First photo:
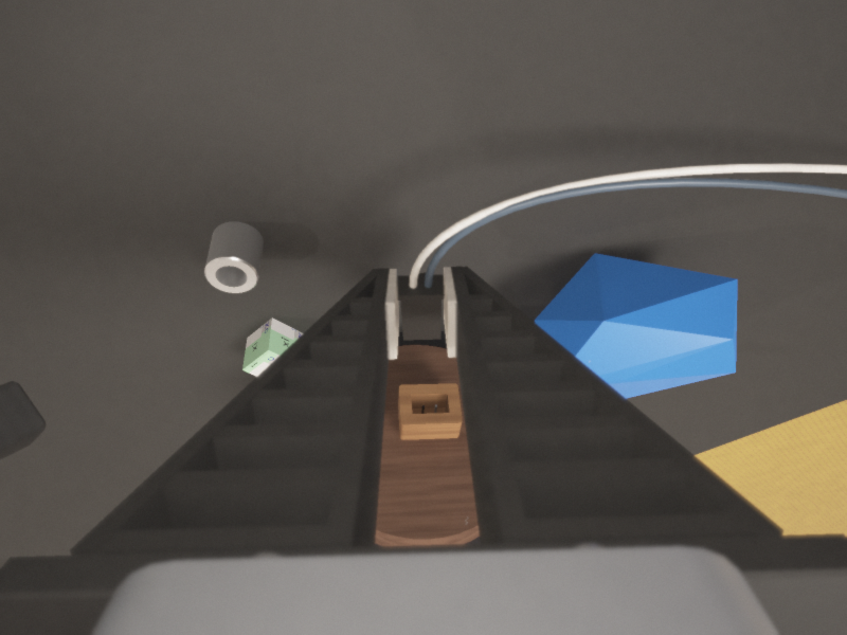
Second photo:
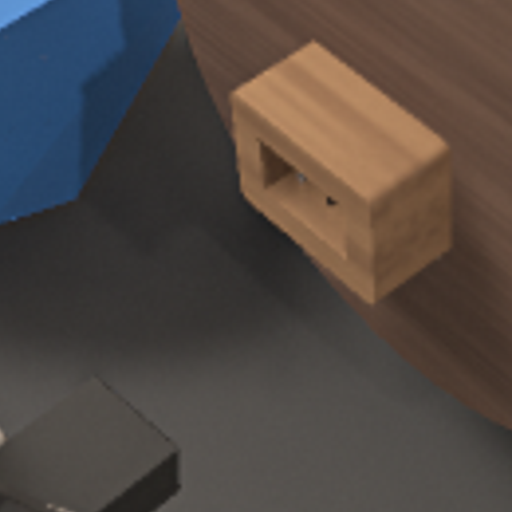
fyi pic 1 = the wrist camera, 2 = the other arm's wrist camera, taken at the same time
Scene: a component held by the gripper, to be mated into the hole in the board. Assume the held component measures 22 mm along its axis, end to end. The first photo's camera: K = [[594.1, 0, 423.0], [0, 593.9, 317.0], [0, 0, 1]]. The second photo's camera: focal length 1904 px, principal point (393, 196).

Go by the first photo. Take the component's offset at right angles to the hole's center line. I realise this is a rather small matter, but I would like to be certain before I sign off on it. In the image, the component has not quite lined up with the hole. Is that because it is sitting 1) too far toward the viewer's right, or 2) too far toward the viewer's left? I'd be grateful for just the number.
2
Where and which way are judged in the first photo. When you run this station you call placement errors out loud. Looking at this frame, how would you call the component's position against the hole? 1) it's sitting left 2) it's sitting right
1
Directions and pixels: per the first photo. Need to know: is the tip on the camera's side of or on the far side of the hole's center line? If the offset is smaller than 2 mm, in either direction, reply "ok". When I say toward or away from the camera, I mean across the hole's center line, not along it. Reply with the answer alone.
far side
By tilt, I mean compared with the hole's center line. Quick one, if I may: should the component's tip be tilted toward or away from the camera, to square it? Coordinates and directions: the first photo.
Toward
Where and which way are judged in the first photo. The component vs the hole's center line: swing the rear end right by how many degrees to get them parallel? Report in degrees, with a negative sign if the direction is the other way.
3.9
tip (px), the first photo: (421, 331)
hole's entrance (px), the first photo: (430, 403)
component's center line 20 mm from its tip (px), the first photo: (420, 290)
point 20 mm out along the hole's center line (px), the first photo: (434, 368)
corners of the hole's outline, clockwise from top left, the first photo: (411, 394), (447, 393), (449, 412), (412, 413)
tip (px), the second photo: (139, 431)
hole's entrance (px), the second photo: (302, 198)
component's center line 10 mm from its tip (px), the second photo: (56, 495)
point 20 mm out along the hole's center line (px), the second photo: (133, 313)
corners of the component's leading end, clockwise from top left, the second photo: (96, 374), (180, 446), (182, 488), (100, 416)
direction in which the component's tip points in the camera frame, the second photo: [0.68, -0.51, 0.52]
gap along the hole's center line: 24 mm
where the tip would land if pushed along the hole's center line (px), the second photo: (330, 295)
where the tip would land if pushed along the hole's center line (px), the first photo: (417, 374)
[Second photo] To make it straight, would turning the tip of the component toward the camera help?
Yes
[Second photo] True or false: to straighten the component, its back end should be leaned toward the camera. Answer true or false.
false
